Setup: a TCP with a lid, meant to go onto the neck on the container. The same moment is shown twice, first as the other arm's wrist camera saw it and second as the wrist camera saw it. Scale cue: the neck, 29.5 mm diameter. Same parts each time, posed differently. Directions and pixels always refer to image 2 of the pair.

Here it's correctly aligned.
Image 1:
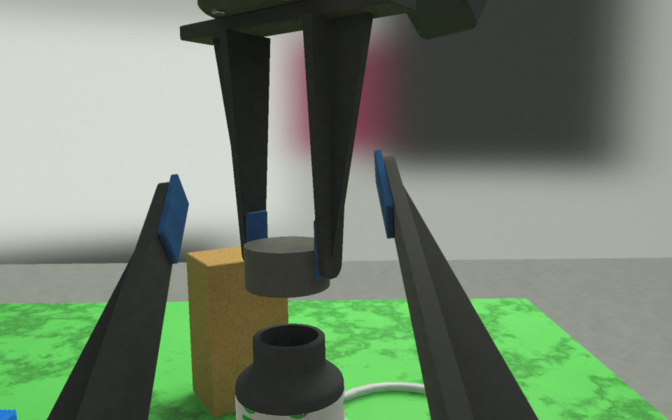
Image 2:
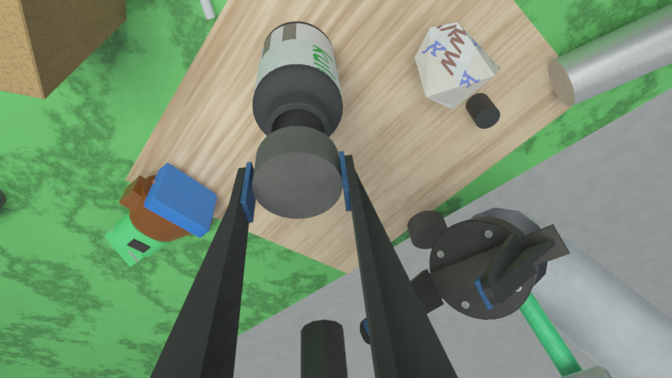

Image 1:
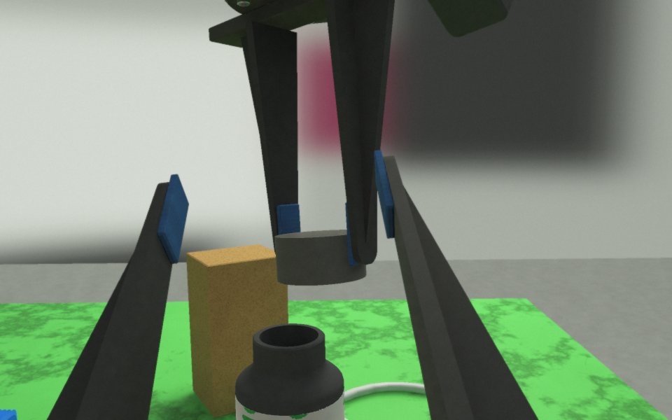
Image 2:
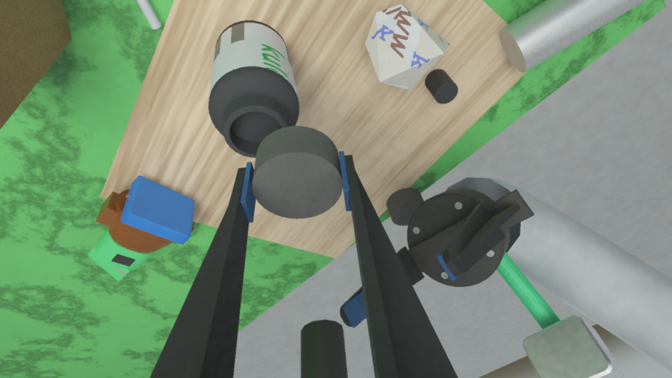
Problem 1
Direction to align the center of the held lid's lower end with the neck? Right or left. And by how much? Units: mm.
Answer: 16.7 mm left

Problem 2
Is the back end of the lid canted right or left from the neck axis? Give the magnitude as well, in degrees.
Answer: 6° left

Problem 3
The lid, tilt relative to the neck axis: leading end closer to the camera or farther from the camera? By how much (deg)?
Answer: 2° farther

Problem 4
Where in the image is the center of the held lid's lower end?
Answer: x=298, y=160

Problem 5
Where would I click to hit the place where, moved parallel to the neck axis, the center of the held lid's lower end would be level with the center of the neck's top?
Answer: x=291, y=124

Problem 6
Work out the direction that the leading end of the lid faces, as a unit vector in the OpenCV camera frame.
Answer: [-0.07, -0.68, 0.73]
